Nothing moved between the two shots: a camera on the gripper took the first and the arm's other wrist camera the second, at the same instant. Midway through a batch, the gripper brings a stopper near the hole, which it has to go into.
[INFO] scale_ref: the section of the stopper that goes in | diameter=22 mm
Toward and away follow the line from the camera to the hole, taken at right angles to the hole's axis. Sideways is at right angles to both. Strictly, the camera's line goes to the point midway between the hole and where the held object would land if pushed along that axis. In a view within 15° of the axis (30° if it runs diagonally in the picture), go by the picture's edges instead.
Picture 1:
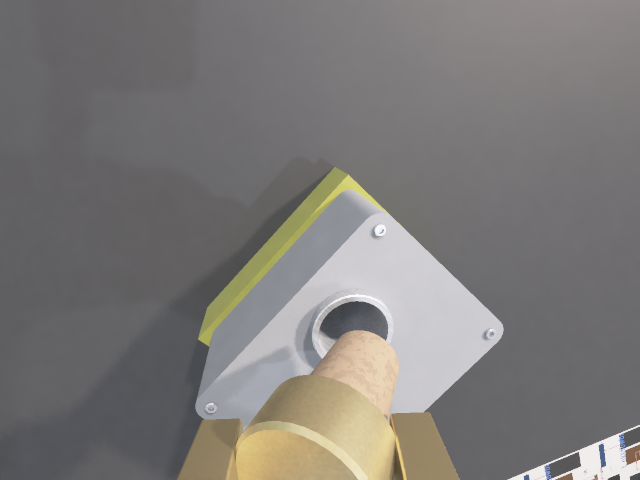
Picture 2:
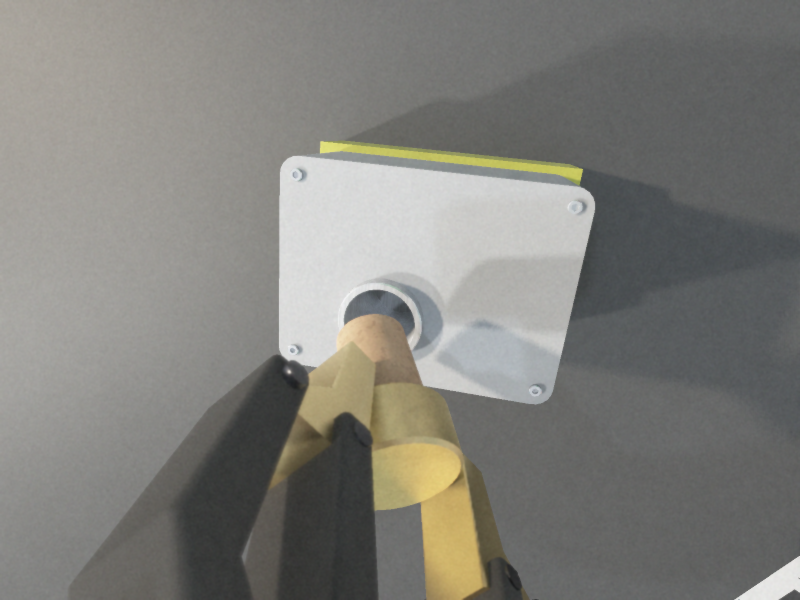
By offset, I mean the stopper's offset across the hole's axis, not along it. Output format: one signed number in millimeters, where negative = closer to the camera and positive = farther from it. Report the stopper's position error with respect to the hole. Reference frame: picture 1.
0.9

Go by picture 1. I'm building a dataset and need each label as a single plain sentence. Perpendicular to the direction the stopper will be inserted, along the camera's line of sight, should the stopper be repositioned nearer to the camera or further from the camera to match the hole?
It should be repositioned nearer to the camera.

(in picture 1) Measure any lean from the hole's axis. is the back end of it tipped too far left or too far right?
left
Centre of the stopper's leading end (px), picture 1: (365, 360)
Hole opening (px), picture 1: (353, 333)
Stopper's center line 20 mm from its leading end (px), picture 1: (341, 408)
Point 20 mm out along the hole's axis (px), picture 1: (370, 372)
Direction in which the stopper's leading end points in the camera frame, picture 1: [0.39, -0.30, 0.87]
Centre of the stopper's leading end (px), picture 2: (370, 338)
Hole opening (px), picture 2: (378, 324)
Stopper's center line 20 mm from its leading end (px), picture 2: (381, 395)
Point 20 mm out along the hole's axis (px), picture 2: (363, 351)
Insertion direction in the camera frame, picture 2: [0.18, -0.32, 0.93]
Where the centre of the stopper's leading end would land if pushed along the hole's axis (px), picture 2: (380, 322)
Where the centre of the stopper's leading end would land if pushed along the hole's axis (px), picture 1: (354, 336)
